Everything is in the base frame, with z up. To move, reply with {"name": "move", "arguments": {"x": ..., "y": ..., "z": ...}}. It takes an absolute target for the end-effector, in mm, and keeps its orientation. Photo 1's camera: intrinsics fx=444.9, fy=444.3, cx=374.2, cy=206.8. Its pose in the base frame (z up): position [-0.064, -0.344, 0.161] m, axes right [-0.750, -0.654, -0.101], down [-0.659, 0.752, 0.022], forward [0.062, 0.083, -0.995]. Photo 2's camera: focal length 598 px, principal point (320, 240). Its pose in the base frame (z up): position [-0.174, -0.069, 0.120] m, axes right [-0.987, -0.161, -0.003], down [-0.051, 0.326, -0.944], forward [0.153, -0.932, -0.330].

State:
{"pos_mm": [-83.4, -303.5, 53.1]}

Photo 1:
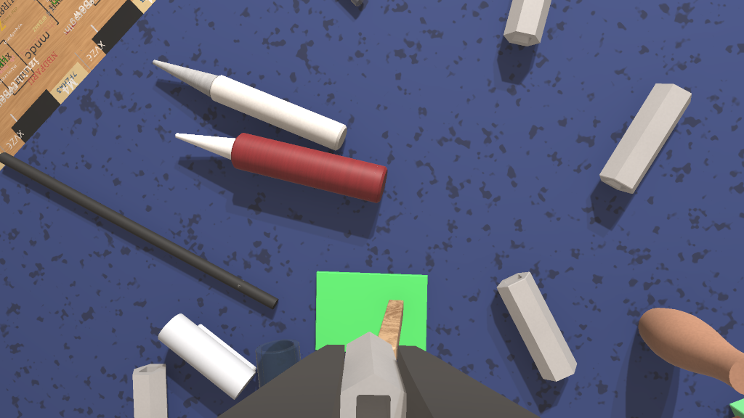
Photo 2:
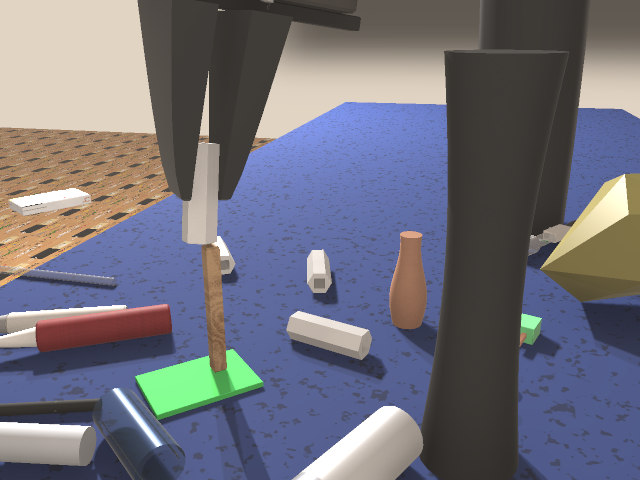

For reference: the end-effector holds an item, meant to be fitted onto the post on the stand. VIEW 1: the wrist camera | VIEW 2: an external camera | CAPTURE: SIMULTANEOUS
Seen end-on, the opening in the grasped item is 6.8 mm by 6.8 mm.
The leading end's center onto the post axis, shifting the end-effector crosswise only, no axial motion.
{"name": "move", "arguments": {"x": -87.3, "y": -305.8, "z": 53.1}}
